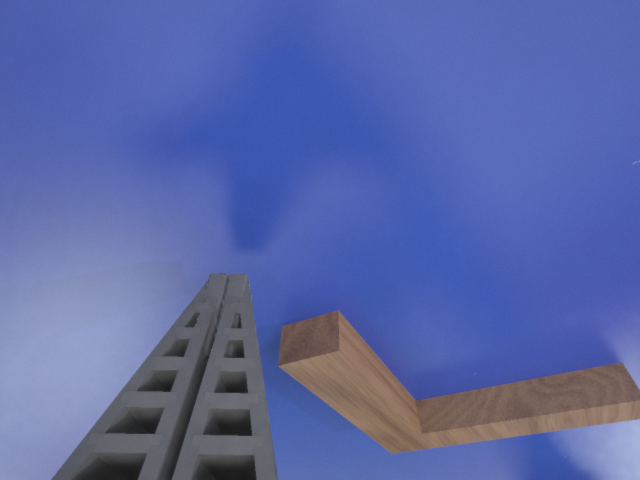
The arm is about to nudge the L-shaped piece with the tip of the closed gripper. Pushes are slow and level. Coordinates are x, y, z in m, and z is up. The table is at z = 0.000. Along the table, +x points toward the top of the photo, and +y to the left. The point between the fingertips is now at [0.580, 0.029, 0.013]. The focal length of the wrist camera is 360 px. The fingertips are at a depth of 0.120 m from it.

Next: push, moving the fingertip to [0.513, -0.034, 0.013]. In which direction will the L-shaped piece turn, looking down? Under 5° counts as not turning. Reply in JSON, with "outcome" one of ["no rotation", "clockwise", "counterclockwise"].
{"outcome": "no rotation"}

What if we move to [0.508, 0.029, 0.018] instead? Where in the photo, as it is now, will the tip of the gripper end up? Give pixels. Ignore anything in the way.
[257, 395]

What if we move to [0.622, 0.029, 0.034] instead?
[182, 248]
